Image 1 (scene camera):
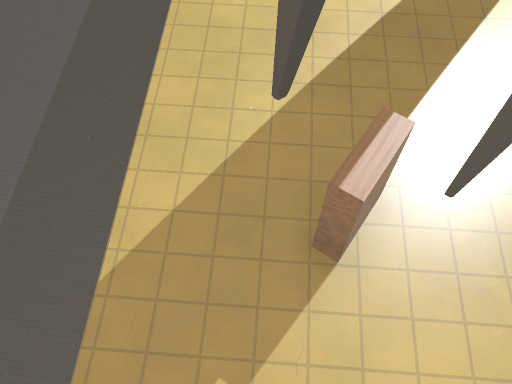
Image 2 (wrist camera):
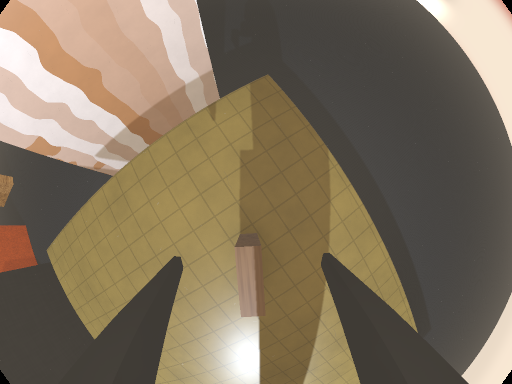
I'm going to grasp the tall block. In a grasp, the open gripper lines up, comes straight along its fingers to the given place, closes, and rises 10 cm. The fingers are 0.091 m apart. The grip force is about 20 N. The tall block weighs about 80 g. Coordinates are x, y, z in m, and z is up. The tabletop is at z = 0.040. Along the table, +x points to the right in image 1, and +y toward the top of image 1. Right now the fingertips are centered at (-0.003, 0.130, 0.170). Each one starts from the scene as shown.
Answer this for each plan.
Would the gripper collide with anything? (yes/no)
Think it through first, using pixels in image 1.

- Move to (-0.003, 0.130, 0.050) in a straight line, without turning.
Path of the gripper's tip: (359, 141) to (325, 243)
Height above the table: 0.130 m to 0.010 m
Nothing is in the way.
Answer: no

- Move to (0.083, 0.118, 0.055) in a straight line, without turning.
Path of the gripper's tip: (359, 141) to (452, 256)
Height above the table: 0.130 m to 0.015 m
After 0.069 m, a finger hits the tall block at (362, 135).
Answer: yes

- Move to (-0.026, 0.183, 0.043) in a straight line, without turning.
Path of the gripper's tip: (359, 141) to (289, 185)
Height above the table: 0.130 m to 0.003 m
After 0.090 m, a finger hits the tall block at (363, 212).
Answer: yes
